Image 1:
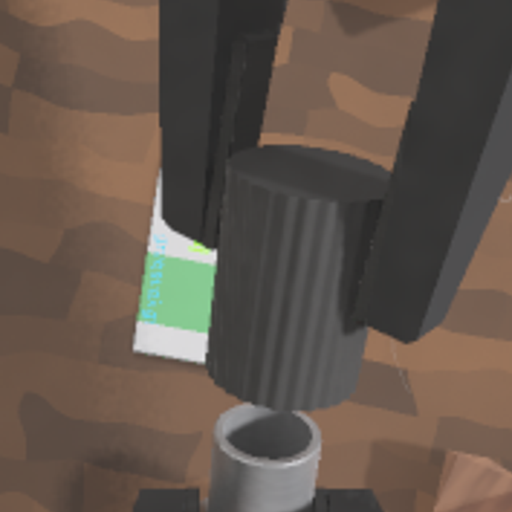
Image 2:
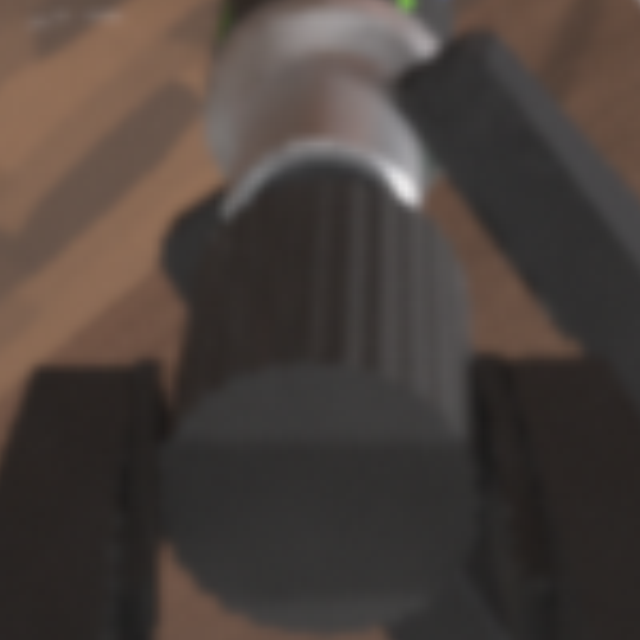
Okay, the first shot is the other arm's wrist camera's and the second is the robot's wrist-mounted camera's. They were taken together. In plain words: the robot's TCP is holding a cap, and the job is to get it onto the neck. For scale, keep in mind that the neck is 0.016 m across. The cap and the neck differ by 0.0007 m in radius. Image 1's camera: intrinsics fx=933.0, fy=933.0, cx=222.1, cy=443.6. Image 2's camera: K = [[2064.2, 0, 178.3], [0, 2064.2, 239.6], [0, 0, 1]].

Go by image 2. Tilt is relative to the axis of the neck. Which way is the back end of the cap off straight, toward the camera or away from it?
Toward the camera, by 4°.
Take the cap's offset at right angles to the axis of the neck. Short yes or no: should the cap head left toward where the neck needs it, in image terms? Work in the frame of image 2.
Yes
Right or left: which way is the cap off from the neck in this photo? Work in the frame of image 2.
It's off to the right.
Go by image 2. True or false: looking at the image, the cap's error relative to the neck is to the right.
True
